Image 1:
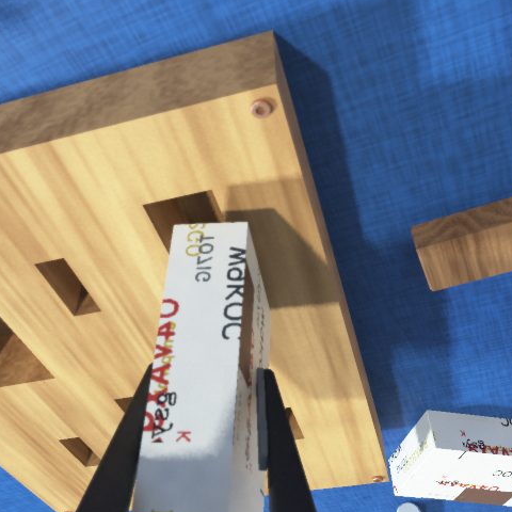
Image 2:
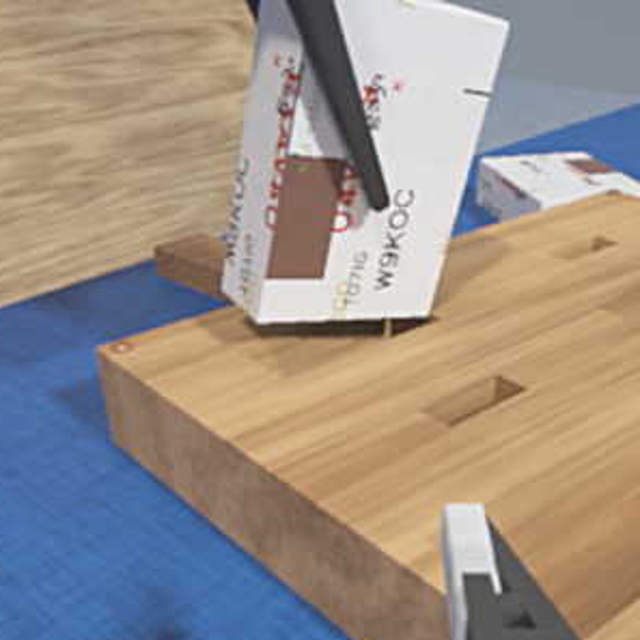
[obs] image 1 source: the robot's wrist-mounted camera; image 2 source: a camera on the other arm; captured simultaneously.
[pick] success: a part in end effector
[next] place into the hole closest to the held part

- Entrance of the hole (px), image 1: (207, 261)
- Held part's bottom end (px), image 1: (227, 273)
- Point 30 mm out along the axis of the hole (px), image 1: (202, 337)
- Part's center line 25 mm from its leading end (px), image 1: (221, 348)
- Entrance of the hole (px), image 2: (342, 334)
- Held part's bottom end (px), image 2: (328, 304)
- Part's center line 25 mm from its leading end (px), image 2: (347, 214)
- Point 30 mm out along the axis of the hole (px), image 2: (342, 224)
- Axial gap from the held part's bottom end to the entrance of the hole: 6.4 mm
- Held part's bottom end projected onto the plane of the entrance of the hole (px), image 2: (328, 326)
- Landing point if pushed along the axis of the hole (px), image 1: (228, 258)
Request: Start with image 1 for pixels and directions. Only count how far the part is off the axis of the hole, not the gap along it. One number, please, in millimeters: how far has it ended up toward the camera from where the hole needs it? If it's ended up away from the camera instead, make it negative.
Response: +1.8 mm
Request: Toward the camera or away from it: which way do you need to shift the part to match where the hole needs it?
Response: Away
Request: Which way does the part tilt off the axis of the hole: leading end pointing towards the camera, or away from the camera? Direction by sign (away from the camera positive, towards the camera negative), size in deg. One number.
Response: -12
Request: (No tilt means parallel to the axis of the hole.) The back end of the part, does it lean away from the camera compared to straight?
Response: Yes
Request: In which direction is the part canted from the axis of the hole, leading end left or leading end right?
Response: Right
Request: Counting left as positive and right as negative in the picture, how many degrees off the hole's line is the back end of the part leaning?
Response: 2°
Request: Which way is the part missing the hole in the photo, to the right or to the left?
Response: It's missing it to the right.
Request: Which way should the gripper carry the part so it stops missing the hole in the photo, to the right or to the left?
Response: It should carry it to the left.
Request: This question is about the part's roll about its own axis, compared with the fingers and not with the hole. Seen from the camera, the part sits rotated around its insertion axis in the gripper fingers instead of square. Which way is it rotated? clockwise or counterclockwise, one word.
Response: counterclockwise
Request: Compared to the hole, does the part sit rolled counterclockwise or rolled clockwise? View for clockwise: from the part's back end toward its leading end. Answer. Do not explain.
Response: Clockwise
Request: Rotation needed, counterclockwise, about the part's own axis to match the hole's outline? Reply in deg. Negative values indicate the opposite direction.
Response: 8
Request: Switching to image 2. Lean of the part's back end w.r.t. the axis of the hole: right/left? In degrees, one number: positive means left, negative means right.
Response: -12
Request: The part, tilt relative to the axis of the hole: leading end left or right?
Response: Left
